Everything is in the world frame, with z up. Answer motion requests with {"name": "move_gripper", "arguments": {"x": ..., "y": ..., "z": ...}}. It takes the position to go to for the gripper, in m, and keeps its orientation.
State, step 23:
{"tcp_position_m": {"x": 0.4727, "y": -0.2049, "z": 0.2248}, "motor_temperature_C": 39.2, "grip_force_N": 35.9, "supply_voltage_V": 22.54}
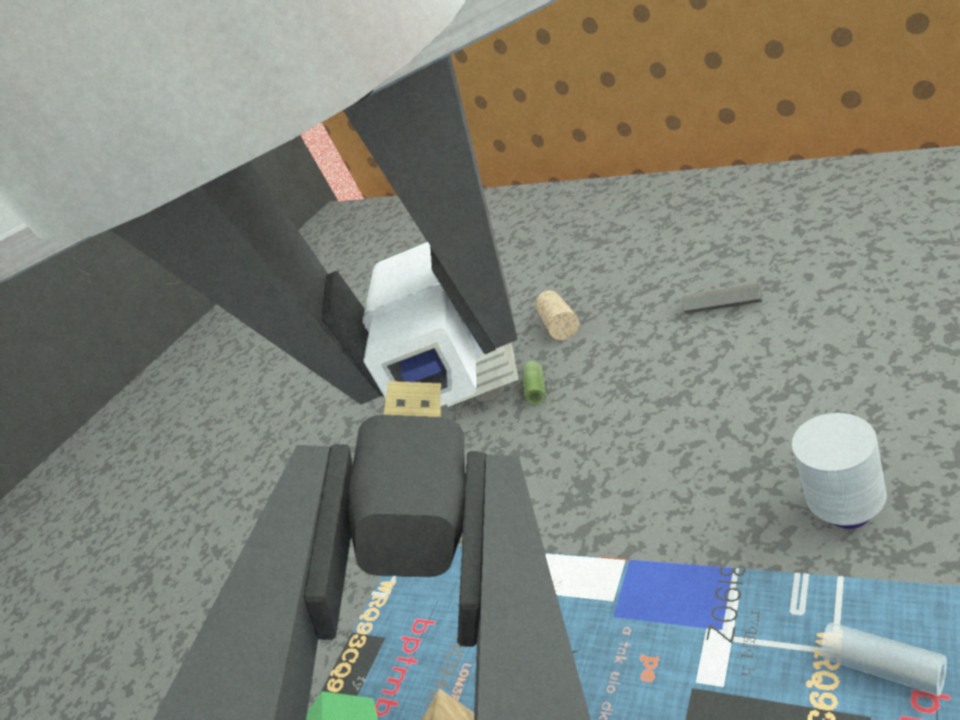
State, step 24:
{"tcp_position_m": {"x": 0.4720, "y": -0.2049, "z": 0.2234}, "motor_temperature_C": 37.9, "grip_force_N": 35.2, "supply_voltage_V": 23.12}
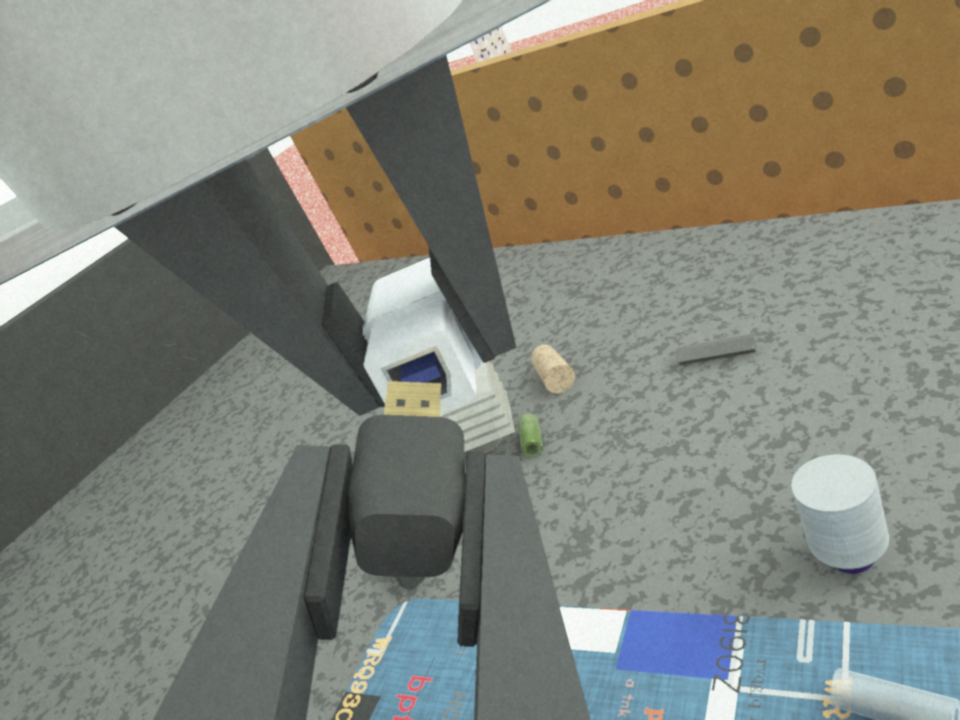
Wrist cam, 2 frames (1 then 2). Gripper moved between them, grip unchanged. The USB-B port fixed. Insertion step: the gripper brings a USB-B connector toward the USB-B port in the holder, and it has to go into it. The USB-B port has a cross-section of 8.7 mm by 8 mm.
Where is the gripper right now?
{"x": 0.4720, "y": -0.2049, "z": 0.2234}
